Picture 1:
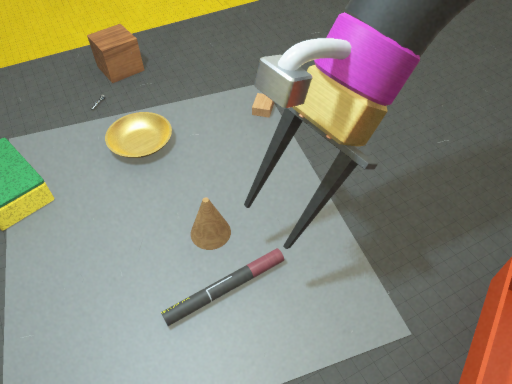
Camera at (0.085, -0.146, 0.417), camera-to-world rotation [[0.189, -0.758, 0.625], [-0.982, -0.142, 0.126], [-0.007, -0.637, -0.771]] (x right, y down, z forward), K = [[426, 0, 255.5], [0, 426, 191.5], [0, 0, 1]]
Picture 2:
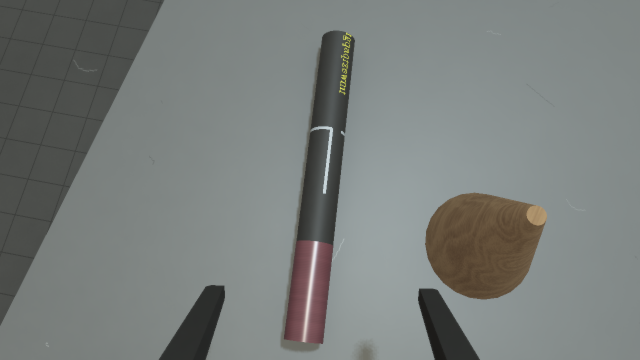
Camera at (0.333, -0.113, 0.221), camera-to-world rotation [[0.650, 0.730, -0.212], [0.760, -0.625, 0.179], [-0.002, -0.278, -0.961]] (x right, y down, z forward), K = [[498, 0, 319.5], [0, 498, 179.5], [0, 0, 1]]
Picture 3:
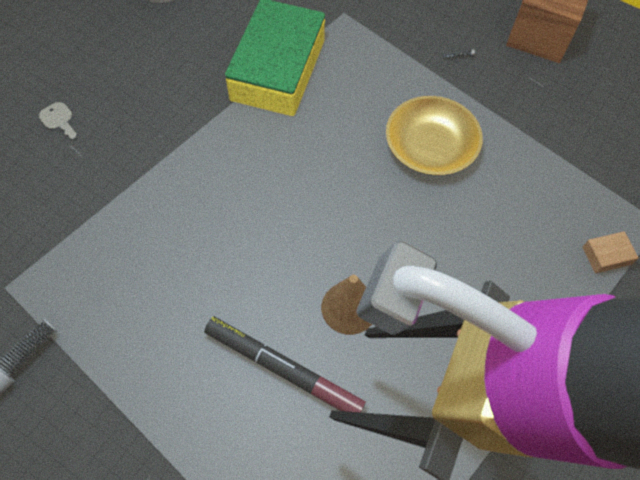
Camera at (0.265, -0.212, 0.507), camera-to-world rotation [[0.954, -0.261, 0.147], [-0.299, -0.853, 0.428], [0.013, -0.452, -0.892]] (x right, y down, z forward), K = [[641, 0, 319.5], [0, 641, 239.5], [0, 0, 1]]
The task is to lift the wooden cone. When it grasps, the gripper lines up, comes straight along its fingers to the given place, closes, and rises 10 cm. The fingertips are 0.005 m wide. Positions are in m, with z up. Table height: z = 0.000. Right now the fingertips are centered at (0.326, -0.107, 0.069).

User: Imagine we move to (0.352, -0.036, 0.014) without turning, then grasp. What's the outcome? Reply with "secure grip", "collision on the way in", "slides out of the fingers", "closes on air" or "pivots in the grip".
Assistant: secure grip

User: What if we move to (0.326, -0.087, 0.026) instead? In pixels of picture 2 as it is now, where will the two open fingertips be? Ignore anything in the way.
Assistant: (285, 263) and (435, 266)

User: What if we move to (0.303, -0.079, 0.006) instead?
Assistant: (269, 218) and (401, 219)

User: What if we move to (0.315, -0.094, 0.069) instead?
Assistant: (236, 234) and (424, 237)

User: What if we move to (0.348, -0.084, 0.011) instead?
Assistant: (326, 304) and (468, 306)

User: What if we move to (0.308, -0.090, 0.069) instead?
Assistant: (233, 209) and (418, 212)
